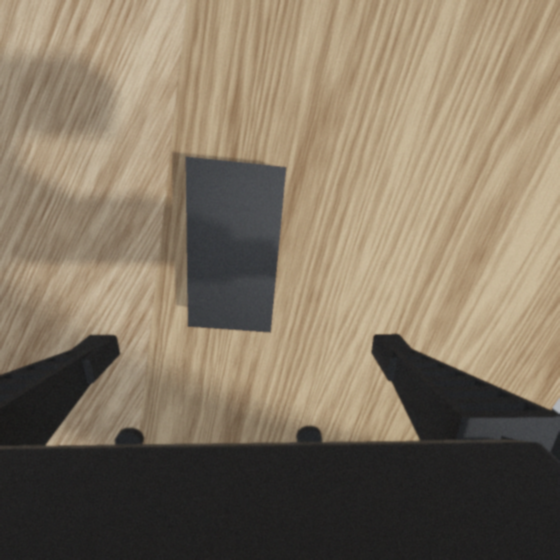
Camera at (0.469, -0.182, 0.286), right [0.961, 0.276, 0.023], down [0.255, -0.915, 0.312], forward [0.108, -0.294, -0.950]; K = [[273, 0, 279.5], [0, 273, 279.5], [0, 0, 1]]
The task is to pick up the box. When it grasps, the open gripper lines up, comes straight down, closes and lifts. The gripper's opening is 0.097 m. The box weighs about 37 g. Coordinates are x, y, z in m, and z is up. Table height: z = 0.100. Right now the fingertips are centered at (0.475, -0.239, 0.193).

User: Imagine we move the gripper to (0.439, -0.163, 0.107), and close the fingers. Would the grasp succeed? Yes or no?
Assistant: No
